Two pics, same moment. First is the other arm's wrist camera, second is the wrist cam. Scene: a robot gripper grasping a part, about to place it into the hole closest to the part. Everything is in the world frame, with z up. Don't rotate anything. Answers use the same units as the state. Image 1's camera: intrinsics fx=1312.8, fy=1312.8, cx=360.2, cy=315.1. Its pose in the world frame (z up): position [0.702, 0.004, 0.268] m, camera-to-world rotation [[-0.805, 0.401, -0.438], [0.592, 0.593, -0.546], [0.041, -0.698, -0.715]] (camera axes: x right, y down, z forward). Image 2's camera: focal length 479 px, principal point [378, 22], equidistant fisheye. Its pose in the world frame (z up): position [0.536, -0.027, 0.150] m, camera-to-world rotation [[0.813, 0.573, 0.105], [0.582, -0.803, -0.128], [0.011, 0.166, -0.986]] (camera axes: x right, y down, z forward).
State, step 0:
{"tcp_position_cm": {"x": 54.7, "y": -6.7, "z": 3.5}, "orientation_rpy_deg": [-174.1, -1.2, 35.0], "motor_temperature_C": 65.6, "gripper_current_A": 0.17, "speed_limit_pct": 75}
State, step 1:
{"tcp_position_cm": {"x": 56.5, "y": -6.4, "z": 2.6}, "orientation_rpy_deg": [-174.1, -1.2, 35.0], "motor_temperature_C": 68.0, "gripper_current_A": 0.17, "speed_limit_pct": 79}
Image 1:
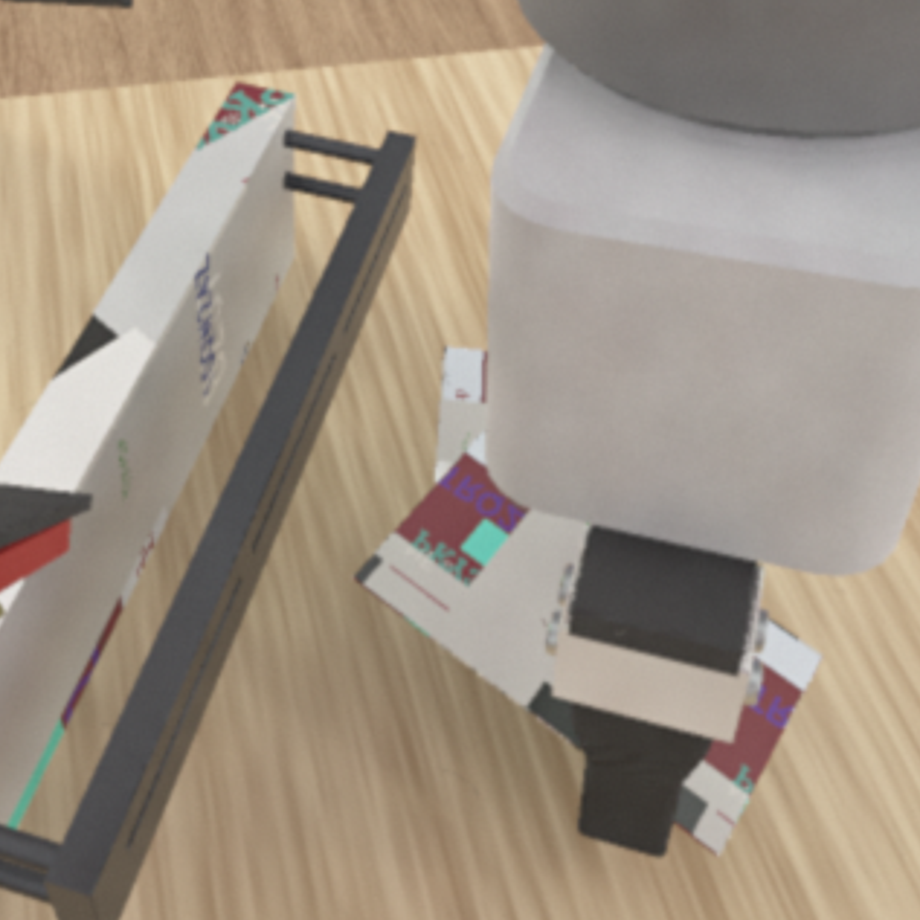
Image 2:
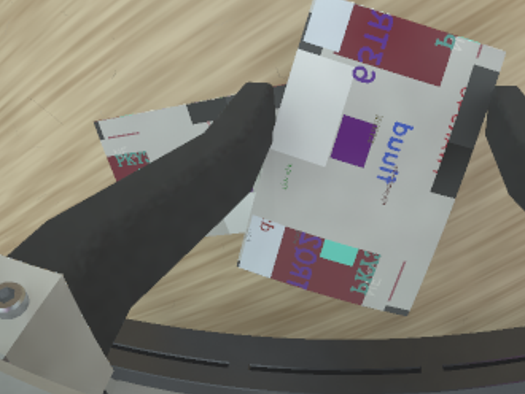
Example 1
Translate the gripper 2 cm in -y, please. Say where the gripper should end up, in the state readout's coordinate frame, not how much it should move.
{"x": 56.5, "y": -8.4, "z": 2.6}
